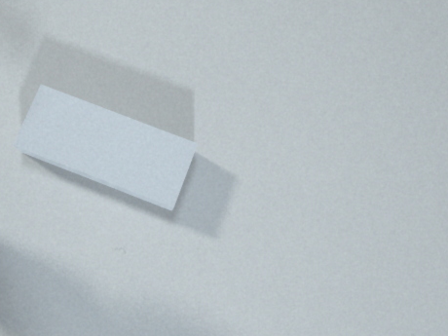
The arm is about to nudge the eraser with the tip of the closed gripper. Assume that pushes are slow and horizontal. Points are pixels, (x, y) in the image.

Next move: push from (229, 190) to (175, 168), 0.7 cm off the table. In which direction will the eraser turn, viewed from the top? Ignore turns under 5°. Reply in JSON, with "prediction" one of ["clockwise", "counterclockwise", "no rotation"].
{"prediction": "no rotation"}
